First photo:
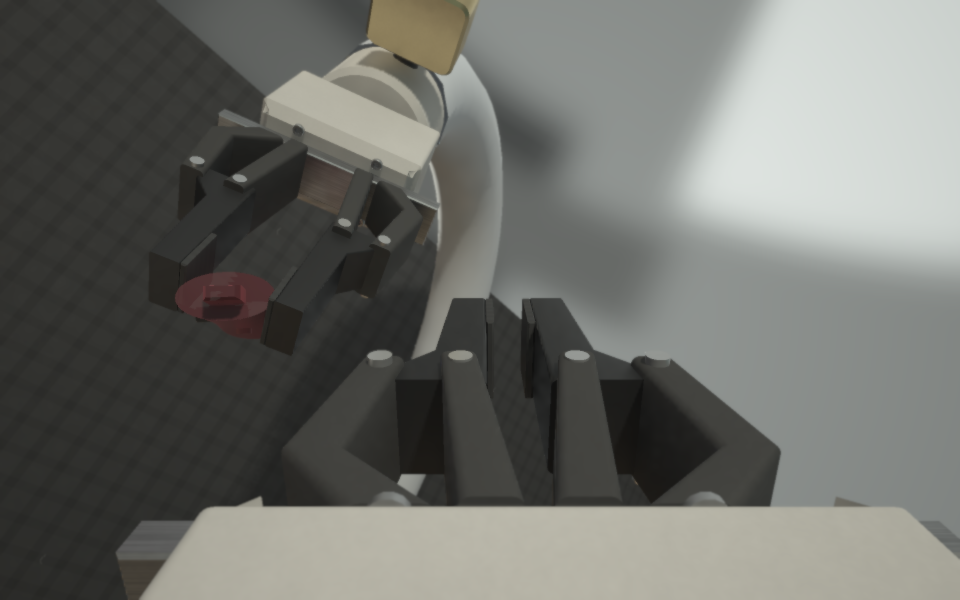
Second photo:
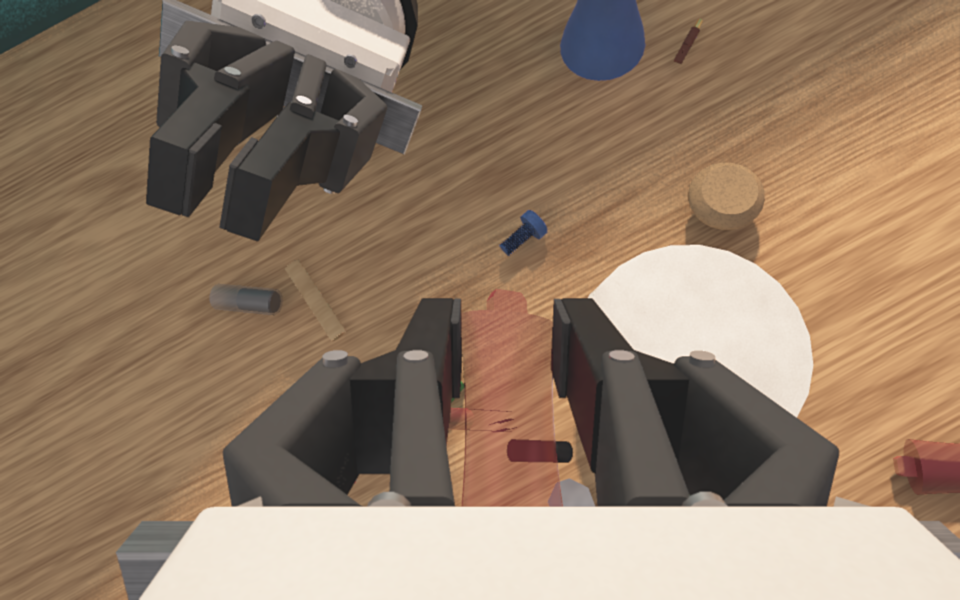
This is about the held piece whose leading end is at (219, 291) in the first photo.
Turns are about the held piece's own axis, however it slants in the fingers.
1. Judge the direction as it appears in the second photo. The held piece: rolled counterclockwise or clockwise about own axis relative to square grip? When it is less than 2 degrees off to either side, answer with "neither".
clockwise

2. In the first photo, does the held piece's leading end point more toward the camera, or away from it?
toward

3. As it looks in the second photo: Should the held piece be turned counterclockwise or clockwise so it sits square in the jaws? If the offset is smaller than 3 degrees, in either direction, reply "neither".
counterclockwise
